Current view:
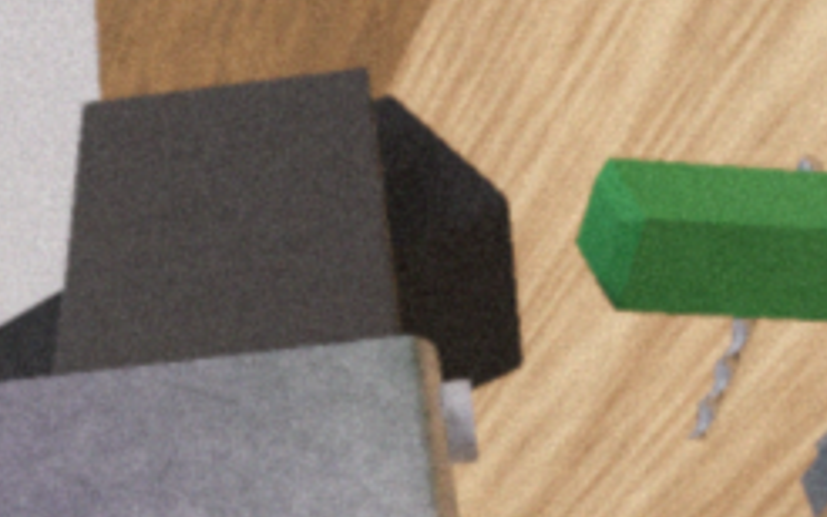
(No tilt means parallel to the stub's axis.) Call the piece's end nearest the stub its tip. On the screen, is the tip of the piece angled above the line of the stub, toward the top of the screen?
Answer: Yes
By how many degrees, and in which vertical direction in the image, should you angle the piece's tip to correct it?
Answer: 26° down
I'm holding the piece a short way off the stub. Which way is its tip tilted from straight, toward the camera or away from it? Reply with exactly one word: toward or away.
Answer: away
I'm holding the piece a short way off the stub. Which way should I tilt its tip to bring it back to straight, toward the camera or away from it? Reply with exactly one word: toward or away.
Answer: toward
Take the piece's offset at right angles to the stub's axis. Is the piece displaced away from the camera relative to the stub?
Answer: No
